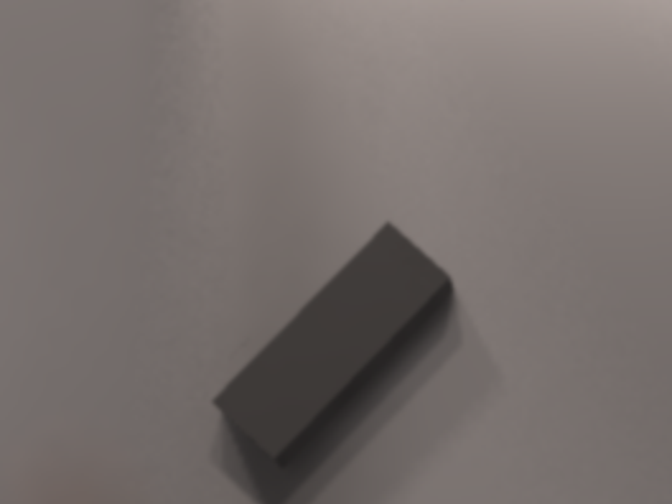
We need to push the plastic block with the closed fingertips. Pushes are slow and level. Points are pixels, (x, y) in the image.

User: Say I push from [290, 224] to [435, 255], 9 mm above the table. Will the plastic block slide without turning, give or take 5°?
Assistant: No
